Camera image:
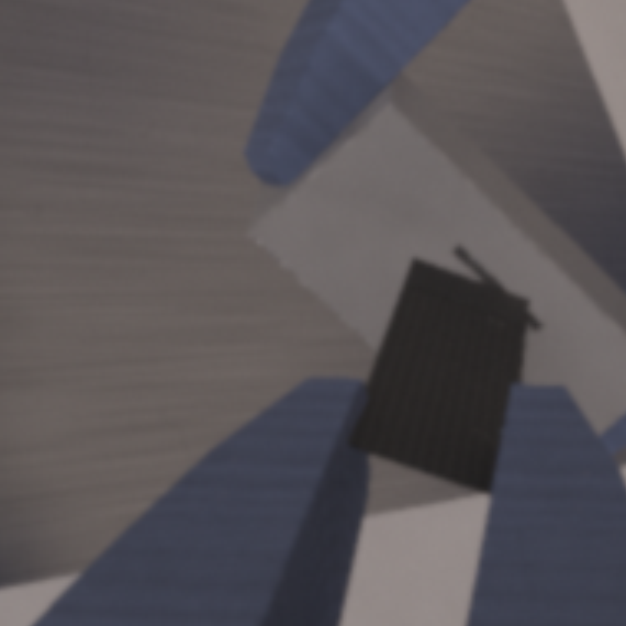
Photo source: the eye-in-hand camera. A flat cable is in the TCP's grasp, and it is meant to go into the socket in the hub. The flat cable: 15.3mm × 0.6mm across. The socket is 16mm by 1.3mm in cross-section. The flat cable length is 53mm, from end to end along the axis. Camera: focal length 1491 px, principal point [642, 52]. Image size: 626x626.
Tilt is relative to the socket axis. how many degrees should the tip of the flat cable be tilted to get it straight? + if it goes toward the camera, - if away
+6.9°
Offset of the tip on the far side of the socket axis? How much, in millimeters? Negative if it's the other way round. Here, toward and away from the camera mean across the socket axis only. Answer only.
-5.5
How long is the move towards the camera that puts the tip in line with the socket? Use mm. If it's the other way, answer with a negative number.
-5.5
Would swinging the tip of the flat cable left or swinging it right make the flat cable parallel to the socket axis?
Left
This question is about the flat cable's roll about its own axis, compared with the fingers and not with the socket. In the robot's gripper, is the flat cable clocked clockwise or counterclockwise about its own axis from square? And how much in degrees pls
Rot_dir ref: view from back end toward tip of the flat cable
19.6 degrees clockwise
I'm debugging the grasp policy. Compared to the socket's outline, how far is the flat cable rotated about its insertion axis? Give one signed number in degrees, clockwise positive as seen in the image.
-26.6°
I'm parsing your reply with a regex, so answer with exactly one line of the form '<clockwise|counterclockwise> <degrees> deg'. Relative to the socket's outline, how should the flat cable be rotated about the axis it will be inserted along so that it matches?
clockwise 26.6 deg
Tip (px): [470, 280]
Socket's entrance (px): [497, 289]
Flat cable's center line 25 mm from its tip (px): [454, 354]
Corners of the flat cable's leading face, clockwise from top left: [413, 256], [529, 299], [528, 304], [411, 261]
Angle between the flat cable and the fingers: 14.5 degrees
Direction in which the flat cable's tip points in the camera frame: [-0.04, -0.17, 0.99]
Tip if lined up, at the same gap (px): [501, 318]
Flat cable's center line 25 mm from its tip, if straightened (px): [478, 378]
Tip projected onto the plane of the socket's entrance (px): [468, 253]
